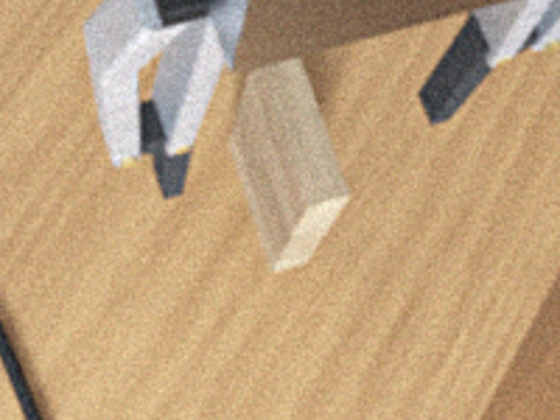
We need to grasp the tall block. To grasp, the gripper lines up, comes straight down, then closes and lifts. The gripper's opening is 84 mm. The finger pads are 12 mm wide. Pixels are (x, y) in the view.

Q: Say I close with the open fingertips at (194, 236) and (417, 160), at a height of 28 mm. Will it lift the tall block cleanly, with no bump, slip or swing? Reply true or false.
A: true
